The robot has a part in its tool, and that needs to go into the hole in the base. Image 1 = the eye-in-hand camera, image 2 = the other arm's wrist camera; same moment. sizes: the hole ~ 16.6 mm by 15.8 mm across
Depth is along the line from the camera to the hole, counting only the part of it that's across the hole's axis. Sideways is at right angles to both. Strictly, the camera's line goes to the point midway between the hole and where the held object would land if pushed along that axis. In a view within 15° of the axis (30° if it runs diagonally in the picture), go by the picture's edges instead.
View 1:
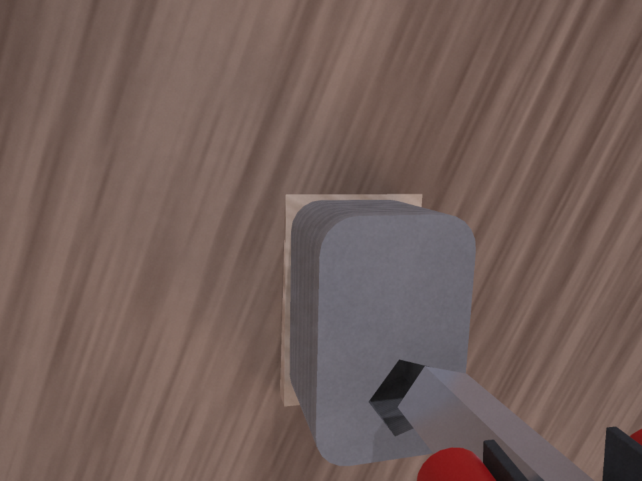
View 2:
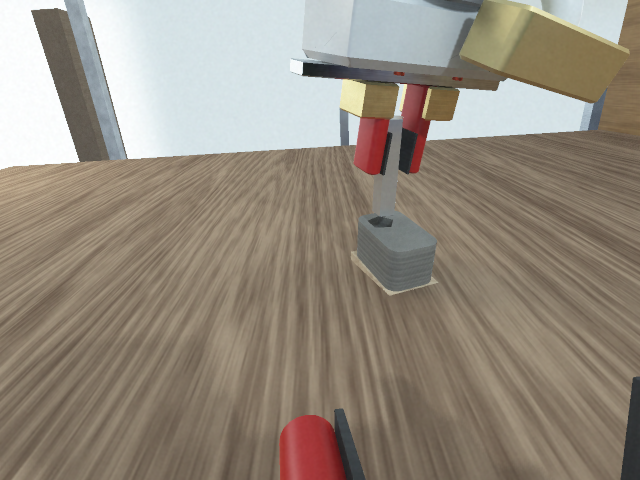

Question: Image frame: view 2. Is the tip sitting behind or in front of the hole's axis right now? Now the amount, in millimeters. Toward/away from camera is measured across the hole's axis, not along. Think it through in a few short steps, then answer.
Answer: View 2: tip at (384,212), hole at (381,222)
View 1: tip at (435,399), hole at (409,397)
Let g be the gap along the axis, d the offset away from view 2's camera, and s the offset to the right in view 2
s ≈ 1.5 mm
In view 2 it looks 6.2 mm out along the axis: 0.89 g + 0.45 d = 6.2
In view 1 it looks 3.2 mm across the axis (right is positive): -0.94 d - 0.33 s = 3.2
Solving: g = 9.0 mm, d = -3.9 mm
Final answer: in front, 3.9 mm

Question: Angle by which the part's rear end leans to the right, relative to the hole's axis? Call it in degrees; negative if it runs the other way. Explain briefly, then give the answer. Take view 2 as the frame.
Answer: Tip at (384,212)
50 mm back along its center line: (390,128)
If it were straight, that would be at (390,128)
The difference has a component of 0.1 px to the right
At about 1.86 px/mm, that's 0.1 / 1.86 = 0.1 mm
Its rear end leans asin(0.1 / 50) = 0° that way
Final answer: 0

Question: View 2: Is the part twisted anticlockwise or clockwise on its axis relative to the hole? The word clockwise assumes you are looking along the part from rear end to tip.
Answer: anticlockwise

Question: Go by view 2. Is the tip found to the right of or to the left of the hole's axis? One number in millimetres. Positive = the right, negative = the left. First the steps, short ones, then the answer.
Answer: Tip at (384,212), hole at (381,222)
Gap along the axis ≈ 8.9 mm
Pushed straight in, it lands at (383,225)
Its miss has a component of 2.5 px to the right
Scale that way ≈ 1.61 px/mm
Offset = 2.5 / 1.61 = 1.6 mm
Final answer: 1.6

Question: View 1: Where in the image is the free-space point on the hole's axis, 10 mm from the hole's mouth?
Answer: (433,424)

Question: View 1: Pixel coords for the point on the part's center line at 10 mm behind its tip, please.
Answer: (464,430)

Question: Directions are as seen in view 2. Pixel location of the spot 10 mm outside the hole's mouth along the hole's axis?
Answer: (382,207)

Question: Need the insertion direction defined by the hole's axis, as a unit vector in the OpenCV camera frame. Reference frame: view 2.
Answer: [0.02, 0.86, 0.50]

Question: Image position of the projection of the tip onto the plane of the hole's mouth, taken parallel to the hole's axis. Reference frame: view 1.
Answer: (414,377)
